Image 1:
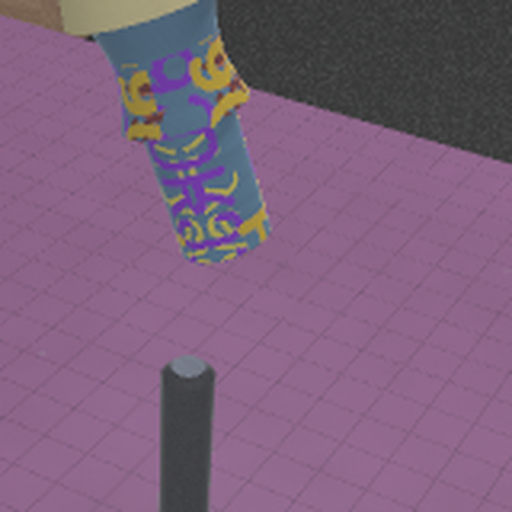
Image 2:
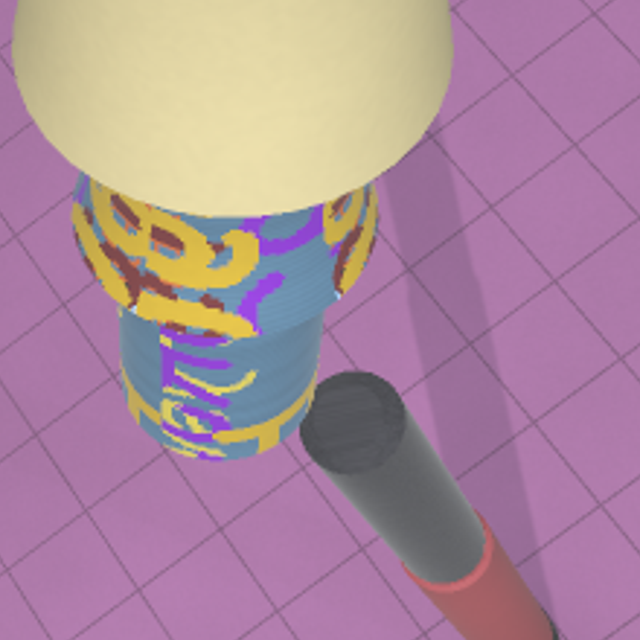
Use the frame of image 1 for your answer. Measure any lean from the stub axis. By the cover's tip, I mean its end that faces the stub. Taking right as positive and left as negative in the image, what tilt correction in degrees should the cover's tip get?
-19°
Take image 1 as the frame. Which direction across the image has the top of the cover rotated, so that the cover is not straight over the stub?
Left
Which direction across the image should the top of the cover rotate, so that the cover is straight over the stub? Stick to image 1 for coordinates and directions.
Right
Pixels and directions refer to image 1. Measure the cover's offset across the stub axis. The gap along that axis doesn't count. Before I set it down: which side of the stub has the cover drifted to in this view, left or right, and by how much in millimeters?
Right, 6 millimeters
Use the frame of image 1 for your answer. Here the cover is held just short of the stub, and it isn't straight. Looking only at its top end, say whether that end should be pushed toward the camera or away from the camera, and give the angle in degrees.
Toward the camera, 9°
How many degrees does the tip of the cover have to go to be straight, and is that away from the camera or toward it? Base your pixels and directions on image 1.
9°, away from the camera
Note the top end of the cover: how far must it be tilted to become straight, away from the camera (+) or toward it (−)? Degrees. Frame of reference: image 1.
-9°
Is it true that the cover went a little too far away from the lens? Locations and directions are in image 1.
No
